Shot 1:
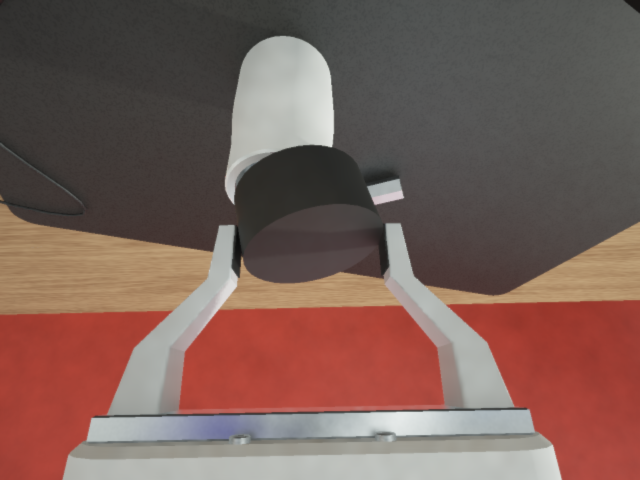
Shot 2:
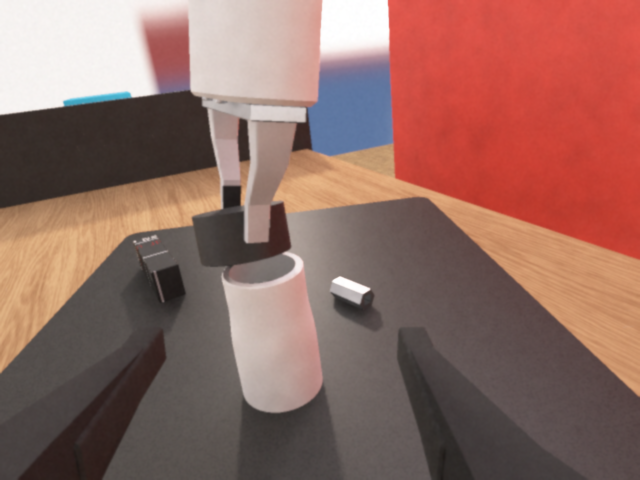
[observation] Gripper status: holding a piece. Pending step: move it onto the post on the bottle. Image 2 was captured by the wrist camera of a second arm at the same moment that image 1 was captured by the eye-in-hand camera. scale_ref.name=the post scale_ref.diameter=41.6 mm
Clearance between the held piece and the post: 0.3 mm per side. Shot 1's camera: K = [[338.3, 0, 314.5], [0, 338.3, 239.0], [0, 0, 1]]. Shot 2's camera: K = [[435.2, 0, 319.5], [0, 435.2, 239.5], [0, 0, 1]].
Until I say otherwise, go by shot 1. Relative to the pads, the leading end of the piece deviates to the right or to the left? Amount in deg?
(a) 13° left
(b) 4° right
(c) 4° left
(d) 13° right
a

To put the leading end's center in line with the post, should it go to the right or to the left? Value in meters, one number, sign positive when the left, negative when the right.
0.0072

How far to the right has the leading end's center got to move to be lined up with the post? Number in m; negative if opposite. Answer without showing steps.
-0.0072

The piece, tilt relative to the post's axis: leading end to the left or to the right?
left

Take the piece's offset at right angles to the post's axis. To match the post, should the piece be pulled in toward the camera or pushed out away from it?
Pushed out
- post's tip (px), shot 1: (279, 192)
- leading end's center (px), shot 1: (299, 194)
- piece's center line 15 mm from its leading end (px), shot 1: (308, 227)
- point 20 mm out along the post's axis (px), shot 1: (277, 234)
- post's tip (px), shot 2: (262, 267)
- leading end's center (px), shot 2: (247, 254)
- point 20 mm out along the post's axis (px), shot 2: (255, 231)
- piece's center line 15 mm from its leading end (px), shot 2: (241, 226)
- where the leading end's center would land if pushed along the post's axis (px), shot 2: (248, 264)
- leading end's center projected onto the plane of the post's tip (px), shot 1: (299, 182)

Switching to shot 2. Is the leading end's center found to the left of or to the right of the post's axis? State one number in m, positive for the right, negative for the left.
-0.0065

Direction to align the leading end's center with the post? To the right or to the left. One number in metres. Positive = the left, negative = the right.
-0.0065
